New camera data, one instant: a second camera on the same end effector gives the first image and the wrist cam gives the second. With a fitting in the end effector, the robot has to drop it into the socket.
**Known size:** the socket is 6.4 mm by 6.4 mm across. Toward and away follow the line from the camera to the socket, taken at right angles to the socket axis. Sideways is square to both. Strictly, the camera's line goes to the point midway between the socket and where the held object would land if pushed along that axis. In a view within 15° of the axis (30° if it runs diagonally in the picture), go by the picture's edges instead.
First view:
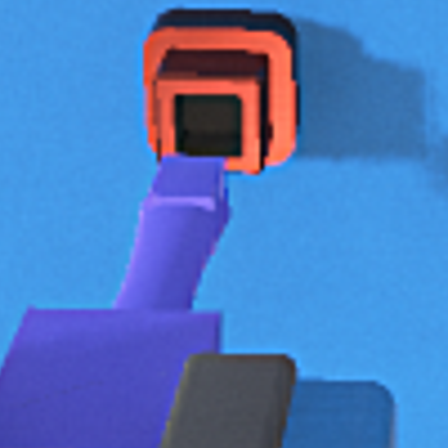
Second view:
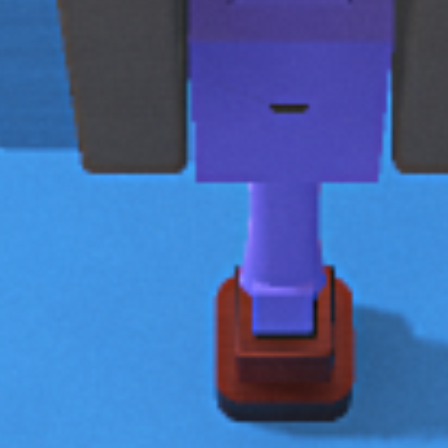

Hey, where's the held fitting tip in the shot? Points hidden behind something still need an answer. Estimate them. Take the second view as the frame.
(282, 306)
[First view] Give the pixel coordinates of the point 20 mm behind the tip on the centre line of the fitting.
(161, 283)
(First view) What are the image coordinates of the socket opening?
(208, 126)
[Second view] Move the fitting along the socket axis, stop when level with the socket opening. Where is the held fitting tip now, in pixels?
(281, 335)
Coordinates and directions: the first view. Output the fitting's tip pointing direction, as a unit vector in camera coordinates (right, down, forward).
[-0.08, -0.44, 0.90]
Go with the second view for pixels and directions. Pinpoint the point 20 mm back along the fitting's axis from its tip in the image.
(284, 208)
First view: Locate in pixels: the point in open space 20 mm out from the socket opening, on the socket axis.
(176, 218)
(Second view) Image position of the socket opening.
(285, 308)
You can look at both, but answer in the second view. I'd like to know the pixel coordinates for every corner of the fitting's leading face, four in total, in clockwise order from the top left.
(252, 278), (312, 278), (312, 334), (252, 334)
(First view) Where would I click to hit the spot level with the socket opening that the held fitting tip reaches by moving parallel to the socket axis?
(206, 154)
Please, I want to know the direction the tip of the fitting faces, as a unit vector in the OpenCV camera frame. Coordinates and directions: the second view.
[0.00, 0.26, 0.97]
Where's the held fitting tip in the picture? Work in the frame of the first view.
(195, 183)
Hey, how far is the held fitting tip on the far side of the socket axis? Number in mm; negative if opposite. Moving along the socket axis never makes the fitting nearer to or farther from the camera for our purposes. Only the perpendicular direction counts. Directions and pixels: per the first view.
2.8
